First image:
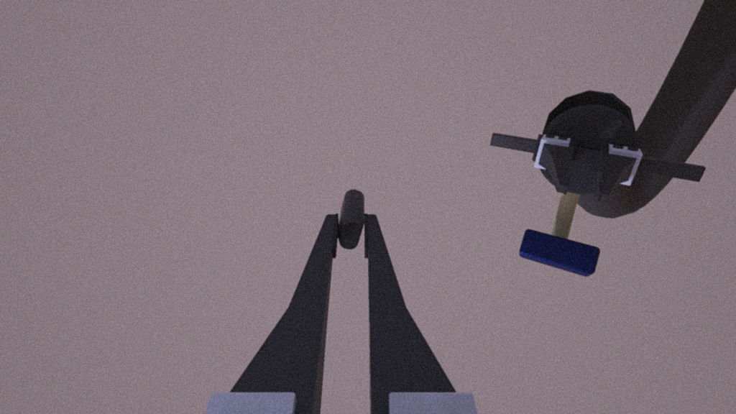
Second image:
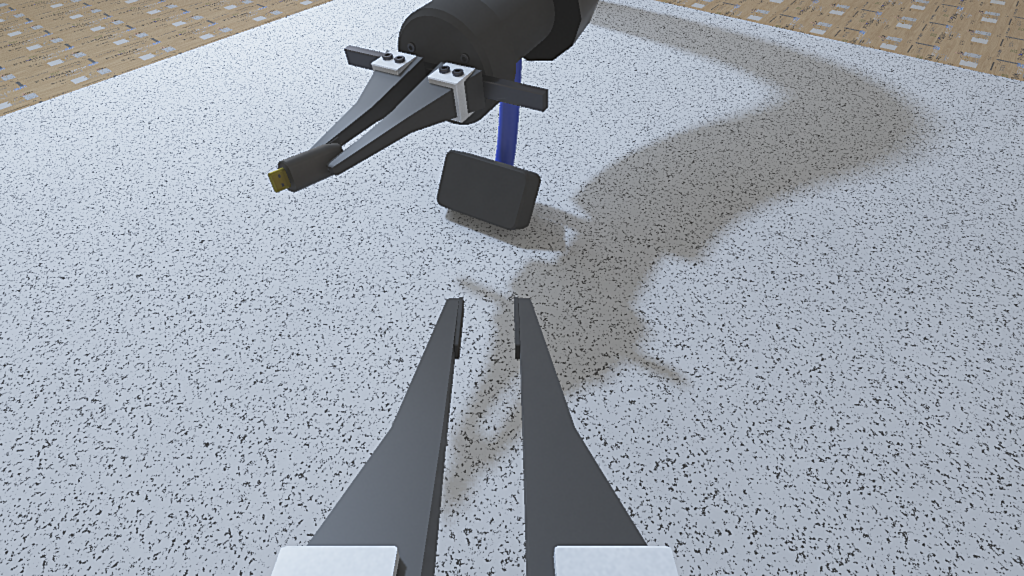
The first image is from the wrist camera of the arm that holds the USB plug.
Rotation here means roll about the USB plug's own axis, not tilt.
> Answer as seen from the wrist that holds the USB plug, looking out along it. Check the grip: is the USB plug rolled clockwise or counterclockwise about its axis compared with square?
Clockwise
